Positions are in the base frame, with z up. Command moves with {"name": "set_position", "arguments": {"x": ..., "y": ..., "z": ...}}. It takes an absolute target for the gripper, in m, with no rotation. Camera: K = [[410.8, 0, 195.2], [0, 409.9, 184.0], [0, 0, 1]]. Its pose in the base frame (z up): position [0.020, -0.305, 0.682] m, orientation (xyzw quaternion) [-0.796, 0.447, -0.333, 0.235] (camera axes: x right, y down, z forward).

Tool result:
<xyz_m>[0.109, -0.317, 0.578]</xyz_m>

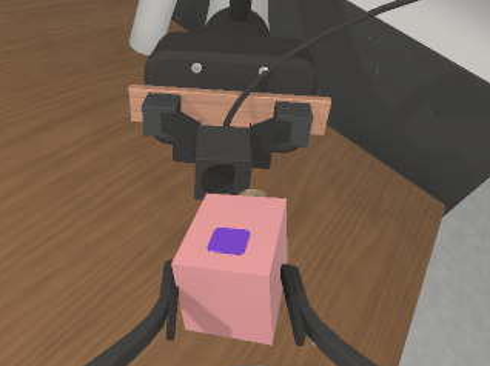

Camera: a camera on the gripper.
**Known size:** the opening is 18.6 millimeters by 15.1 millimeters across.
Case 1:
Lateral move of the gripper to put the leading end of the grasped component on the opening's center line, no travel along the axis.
{"name": "set_position", "arguments": {"x": 0.104, "y": -0.305, "z": 0.575}}
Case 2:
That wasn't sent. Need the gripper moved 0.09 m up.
{"name": "set_position", "arguments": {"x": 0.109, "y": -0.317, "z": 0.668}}
